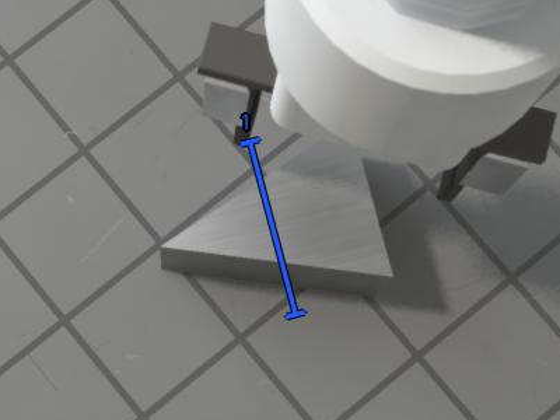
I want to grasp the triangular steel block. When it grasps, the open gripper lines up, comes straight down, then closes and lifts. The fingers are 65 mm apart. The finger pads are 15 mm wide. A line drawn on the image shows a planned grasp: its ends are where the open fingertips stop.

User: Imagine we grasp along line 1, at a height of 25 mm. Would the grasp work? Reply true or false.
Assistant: true
